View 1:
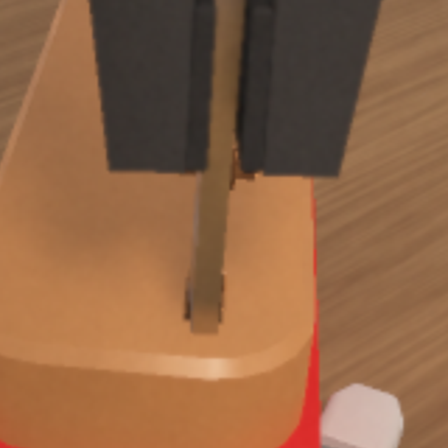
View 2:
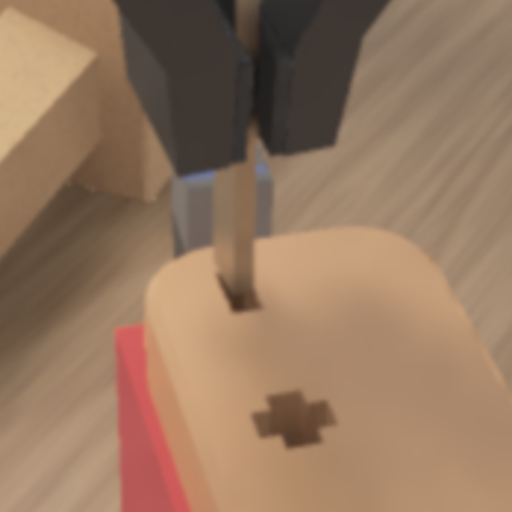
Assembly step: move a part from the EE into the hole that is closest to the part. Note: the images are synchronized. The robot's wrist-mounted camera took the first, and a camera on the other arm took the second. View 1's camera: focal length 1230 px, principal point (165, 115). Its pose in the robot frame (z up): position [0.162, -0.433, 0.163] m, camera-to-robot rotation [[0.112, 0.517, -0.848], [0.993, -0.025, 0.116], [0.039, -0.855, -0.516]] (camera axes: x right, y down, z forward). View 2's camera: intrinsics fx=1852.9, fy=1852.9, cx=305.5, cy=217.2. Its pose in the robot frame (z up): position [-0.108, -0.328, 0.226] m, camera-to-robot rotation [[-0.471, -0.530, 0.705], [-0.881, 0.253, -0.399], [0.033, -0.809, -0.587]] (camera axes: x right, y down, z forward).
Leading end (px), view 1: (203, 311)
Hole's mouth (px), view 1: (205, 295)
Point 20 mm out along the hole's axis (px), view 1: (216, 139)
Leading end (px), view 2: (233, 276)
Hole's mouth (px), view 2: (238, 290)
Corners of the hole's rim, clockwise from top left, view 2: (216, 273), (244, 268), (261, 307), (232, 312)
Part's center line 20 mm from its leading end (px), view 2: (235, 148)
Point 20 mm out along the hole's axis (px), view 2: (240, 162)
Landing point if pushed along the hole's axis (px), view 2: (233, 277)
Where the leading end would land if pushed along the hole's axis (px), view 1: (203, 312)
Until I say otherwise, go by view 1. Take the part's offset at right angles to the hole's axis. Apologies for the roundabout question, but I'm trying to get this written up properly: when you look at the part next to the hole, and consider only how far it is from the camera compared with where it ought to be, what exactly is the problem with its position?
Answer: It's too close to the camera
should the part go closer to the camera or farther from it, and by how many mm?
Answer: farther from the camera, 3 mm
